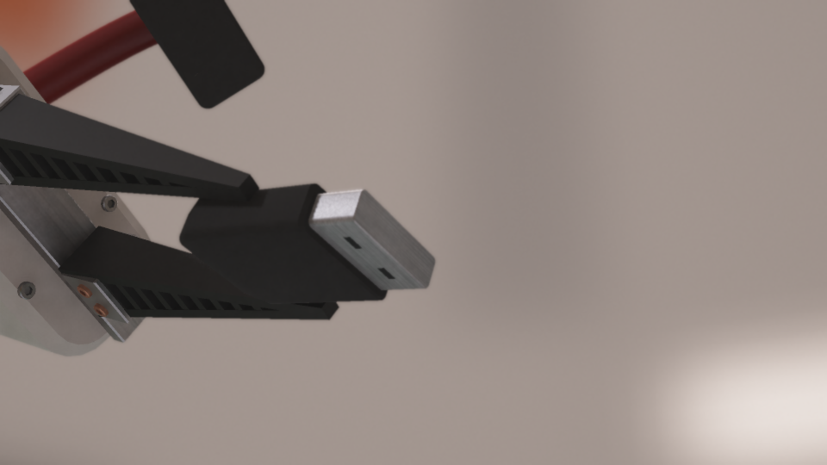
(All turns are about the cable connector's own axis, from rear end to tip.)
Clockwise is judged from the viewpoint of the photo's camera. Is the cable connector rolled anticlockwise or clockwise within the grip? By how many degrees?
14° anticlockwise
